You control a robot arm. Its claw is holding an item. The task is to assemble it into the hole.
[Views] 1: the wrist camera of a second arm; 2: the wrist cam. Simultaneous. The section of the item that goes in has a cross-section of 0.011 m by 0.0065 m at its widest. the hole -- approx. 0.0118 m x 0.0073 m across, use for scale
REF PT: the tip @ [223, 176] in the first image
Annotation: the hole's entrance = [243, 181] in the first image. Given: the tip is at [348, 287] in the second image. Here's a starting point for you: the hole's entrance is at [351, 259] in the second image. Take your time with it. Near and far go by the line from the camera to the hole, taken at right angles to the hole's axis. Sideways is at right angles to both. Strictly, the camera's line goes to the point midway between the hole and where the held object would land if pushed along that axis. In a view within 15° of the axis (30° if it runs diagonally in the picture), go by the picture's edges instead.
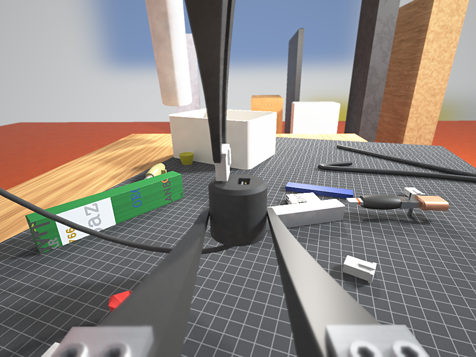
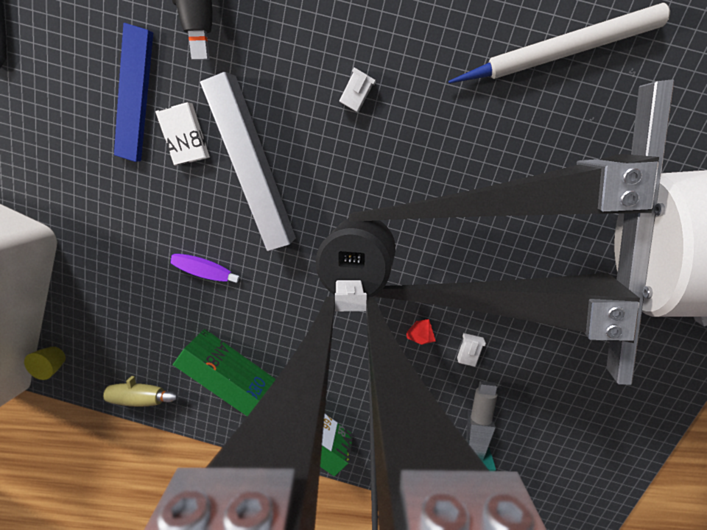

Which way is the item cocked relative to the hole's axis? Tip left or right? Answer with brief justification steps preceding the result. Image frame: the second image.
Tip at [348, 287]
10 mm back along its center line: [349, 295]
If it were straight, that would be at [344, 295]
The difference has a component of 4.6 px right
At about 2.39 px/mm, that's 4.6 / 2.39 = 1.9 mm
Its rear end leans asin(1.9 / 10) = 11° that way, so its tip points left
Answer: left
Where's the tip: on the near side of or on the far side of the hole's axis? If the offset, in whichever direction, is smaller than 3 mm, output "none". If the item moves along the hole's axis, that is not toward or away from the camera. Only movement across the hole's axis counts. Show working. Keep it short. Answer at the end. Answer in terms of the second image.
The second image: tip at [348, 287], hole at [351, 259]
The first image: tip at [223, 176], hole at [243, 181]
Let g be the gap along the axis, d the offset away from the second image's camera, and s the offset to the right in the second image
s ≈ 4.7 mm
In the second image it looks 11.1 mm out along the axis: 0.34 g + 0.94 d - 0.04 s = 11.1
In the first image it looks 2.7 mm out along the axis: 0.95 g + 0.16 d - 0.27 s = 2.7
Solving: g = 2.3 mm, d = 11.2 mm
Answer: far side
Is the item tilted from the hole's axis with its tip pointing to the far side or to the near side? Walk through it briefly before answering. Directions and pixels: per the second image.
Tip at [348, 287]
10 mm back along its center line: [349, 295]
If it were straight, that would be at [344, 295]
The difference has a component of 2.4 px to the near side
At about 2.17 px/mm, that's 2.4 / 2.17 = 1.1 mm
Its rear end leans asin(1.1 / 10) = 6° that way, so its tip points to the far side
Answer: far side
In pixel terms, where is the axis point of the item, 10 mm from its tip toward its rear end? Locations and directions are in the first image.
[222, 161]
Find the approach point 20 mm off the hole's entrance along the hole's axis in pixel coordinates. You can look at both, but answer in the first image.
[243, 146]
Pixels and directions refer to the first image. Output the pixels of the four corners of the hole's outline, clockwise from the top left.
[238, 178], [250, 178], [249, 184], [236, 184]
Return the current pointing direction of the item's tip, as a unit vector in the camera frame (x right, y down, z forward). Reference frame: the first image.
[0.02, 0.86, 0.51]
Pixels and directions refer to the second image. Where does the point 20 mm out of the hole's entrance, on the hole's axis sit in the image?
[342, 274]
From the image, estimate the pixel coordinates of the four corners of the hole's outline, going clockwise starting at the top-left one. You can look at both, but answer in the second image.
[338, 250], [365, 252], [364, 268], [338, 266]
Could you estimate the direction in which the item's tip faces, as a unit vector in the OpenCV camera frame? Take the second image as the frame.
[-0.05, -0.30, 0.95]
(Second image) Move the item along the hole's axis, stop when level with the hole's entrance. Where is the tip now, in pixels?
[349, 285]
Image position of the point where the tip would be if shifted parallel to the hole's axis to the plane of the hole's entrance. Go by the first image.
[223, 180]
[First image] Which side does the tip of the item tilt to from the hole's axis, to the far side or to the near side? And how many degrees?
13 degrees to the far side
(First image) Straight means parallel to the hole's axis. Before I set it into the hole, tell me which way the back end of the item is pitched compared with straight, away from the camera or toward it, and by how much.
Toward the camera by 13°
